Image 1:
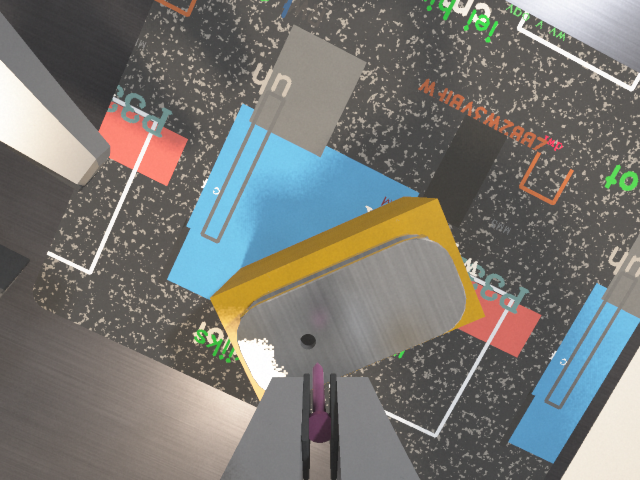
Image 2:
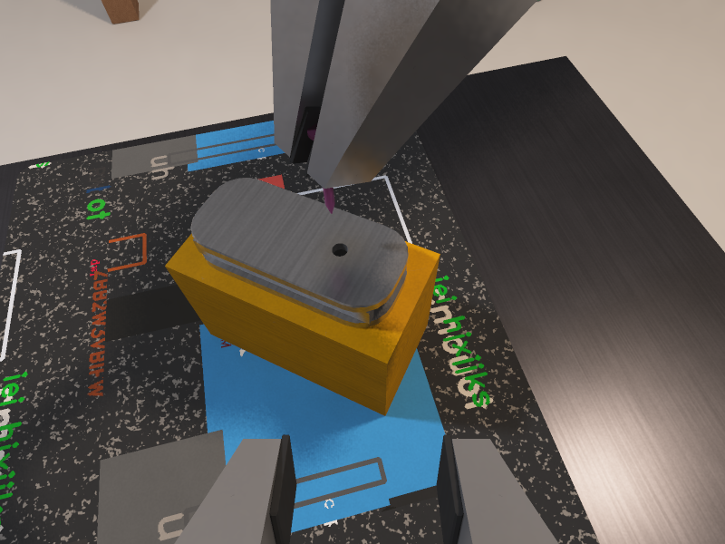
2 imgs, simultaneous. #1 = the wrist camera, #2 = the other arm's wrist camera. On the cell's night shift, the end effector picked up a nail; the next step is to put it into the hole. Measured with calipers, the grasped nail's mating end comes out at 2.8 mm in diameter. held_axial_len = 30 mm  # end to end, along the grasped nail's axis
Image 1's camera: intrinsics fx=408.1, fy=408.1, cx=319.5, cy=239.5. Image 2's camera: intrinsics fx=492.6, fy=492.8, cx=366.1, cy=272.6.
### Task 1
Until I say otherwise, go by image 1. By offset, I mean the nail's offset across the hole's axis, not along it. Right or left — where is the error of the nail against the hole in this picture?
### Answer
Right
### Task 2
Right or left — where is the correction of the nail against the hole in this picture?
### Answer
Left
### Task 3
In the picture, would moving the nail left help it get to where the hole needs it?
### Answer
Yes
